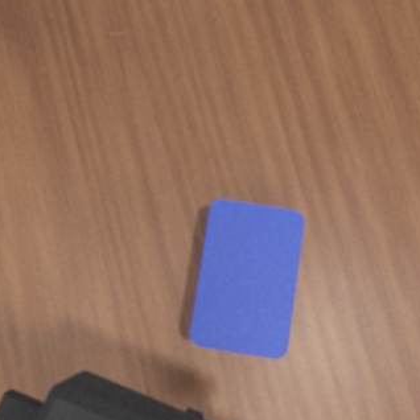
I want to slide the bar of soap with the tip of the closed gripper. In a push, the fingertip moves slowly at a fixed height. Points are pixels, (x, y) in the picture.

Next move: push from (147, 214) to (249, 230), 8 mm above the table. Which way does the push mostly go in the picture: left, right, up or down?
right

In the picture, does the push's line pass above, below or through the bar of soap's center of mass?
Above it

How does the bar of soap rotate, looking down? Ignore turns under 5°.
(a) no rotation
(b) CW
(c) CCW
b
